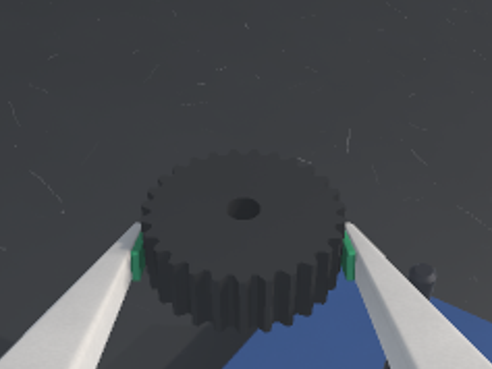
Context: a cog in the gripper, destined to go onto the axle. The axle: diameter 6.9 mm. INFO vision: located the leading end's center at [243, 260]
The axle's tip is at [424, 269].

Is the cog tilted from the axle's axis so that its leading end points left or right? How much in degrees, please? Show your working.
Leading end at [243, 260]
10 mm back along its center line: [243, 228]
If it were straight, that would be at [244, 228]
The difference has a component of 1.2 px left
At about 4.41 px/mm, that's 1.2 / 4.41 = 0.3 mm
Its tail end leans asin(0.3 / 10) = 2° that way, so its leading end points right
Answer: 2 deg right

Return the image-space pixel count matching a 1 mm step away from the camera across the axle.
2.9

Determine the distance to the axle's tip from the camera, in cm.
17.3 cm

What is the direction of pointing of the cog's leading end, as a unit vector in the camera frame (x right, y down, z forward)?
[0.00, 0.81, 0.58]

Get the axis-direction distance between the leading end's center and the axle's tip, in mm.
0.8

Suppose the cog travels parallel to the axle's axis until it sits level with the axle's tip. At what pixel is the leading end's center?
[243, 262]

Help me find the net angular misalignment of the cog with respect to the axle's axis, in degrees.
2
